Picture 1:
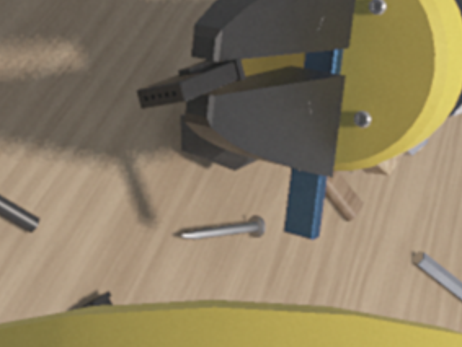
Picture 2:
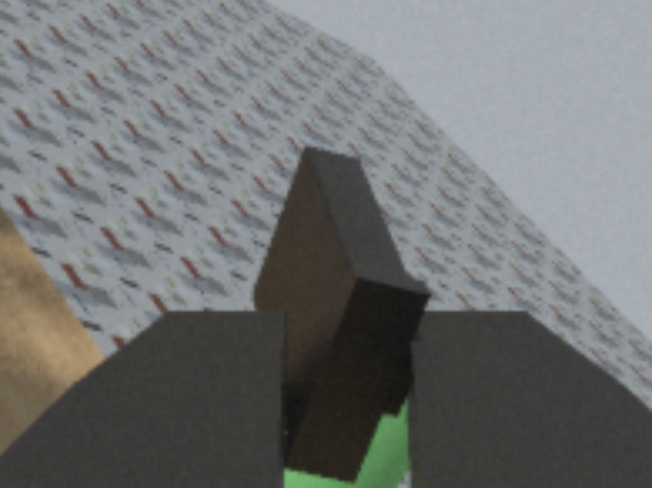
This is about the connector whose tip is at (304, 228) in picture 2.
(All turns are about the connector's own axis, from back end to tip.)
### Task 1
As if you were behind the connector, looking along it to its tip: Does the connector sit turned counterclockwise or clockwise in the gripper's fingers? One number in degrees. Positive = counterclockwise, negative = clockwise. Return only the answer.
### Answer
-19
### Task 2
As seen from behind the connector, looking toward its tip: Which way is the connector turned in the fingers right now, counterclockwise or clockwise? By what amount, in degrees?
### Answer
Clockwise, 19 degrees
